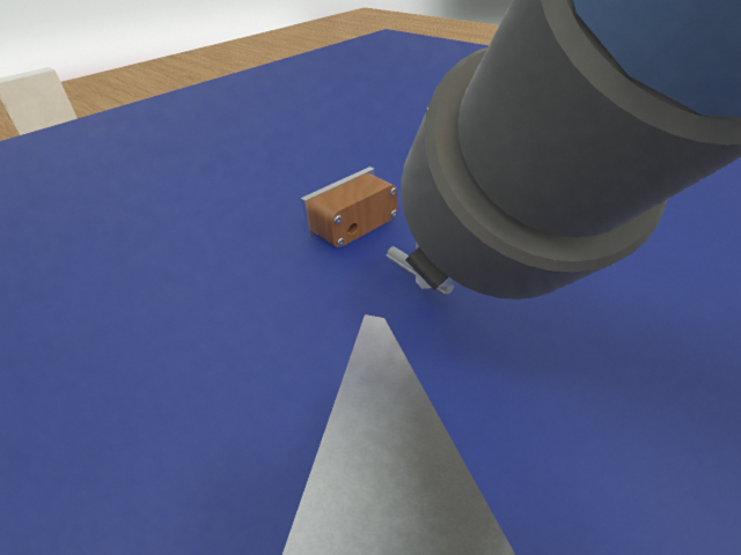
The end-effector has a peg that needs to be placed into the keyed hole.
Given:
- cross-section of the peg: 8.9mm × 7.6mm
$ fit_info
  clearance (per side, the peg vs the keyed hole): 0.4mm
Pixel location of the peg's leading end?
(391, 251)
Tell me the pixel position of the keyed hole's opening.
(353, 228)
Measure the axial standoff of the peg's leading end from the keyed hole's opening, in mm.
41.3 mm
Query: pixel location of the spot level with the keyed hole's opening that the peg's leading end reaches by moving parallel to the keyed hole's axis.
(352, 228)
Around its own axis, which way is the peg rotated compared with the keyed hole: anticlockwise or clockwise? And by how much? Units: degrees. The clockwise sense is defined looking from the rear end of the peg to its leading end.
Hard to tell from this view: probably between 4° clockwise and 30° anticlockwise. I'd look again from closer, or from another side.
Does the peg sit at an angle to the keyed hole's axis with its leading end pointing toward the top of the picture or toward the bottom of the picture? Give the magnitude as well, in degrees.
Up, 1°
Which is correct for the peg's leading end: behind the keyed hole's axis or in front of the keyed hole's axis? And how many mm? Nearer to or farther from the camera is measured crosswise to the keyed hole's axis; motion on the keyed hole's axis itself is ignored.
In front, 1.1 mm
